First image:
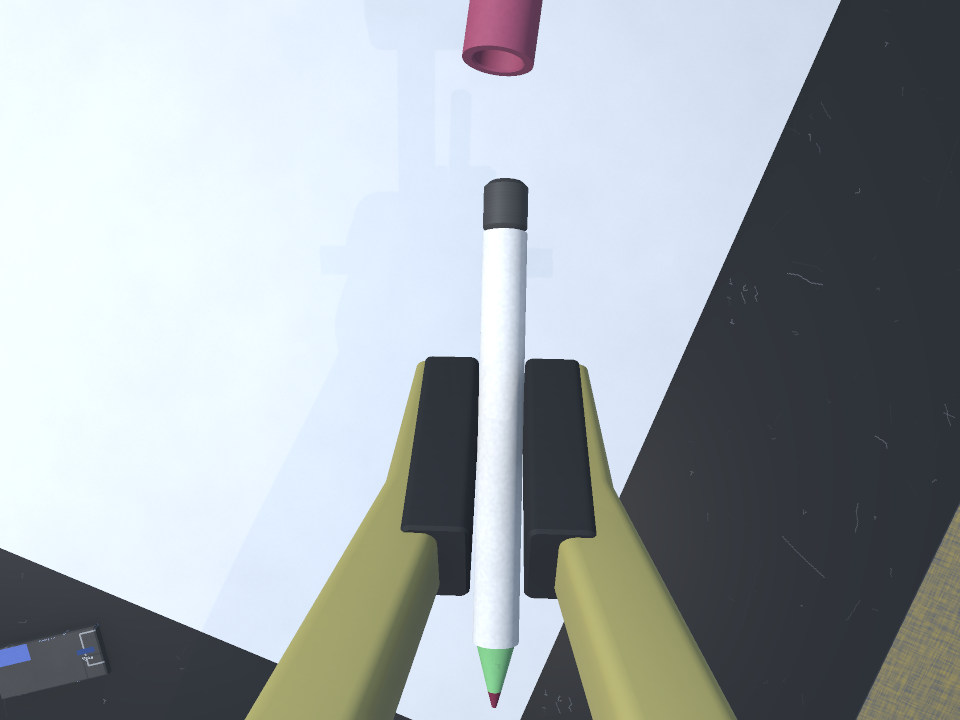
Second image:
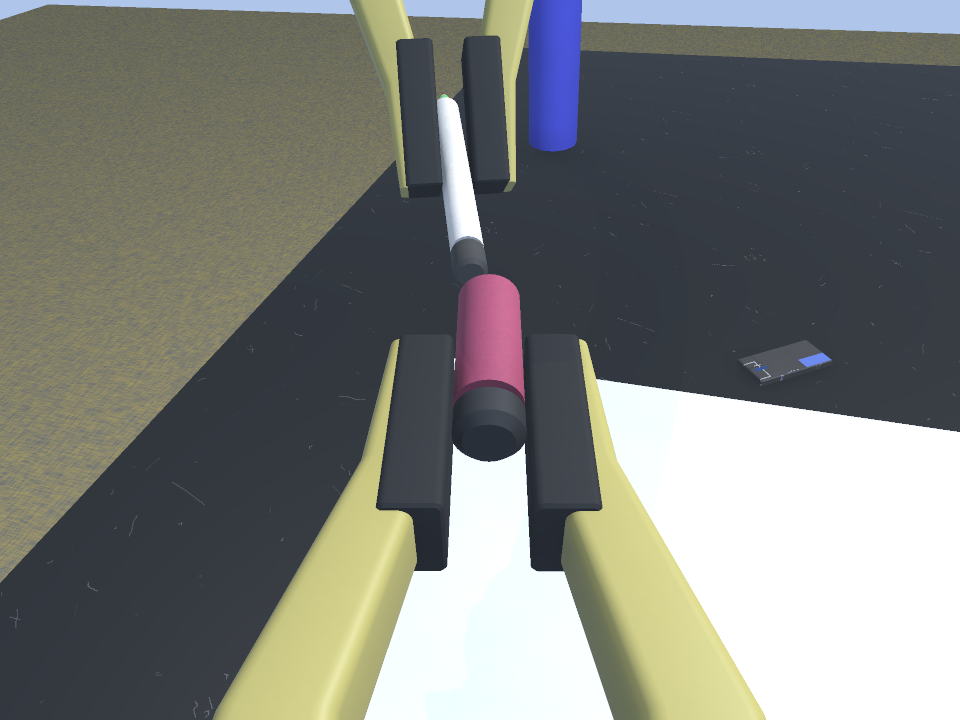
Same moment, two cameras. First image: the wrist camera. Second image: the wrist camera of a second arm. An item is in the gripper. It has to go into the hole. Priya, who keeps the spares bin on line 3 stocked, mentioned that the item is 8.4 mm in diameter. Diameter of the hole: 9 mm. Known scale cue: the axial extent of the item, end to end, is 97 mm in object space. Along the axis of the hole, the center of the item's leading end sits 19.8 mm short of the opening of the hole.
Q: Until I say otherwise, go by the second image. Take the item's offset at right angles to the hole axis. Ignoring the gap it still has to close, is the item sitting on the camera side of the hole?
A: No

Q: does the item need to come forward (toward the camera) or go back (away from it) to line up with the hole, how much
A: forward, 7.4 mm

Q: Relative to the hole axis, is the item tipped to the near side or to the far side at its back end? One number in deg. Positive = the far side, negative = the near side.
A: -3.2

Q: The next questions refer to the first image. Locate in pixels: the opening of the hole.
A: x=497, y=61

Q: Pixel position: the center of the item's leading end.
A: x=506, y=183

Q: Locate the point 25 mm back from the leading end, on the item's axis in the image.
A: x=503, y=314

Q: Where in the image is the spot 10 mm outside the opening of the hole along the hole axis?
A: x=490, y=116

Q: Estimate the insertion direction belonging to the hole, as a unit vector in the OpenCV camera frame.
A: [0.14, -0.99, 0.00]

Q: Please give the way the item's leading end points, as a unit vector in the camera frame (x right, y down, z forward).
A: [0.02, -1.00, 0.06]

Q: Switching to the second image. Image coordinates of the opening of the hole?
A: x=489, y=299

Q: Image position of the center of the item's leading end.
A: x=470, y=274

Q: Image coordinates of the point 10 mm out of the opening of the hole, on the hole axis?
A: x=489, y=272

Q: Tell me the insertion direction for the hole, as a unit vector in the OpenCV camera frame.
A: [-0.01, 0.66, -0.75]

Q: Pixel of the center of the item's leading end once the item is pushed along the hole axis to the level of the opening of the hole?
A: x=469, y=326

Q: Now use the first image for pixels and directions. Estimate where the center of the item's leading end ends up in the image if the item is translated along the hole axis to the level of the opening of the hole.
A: x=520, y=79

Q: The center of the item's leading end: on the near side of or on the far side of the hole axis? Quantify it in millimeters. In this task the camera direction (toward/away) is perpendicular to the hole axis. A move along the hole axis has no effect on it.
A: 7.1 mm to the far side

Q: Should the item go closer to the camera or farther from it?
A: Closer
